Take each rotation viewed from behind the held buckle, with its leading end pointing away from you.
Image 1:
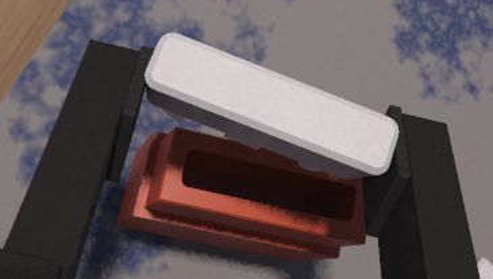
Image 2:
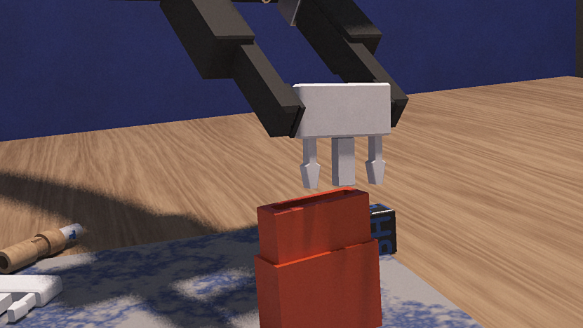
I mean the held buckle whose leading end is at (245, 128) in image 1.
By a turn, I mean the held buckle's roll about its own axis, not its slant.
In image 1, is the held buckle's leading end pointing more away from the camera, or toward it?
Away
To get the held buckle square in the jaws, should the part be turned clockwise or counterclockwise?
Counterclockwise
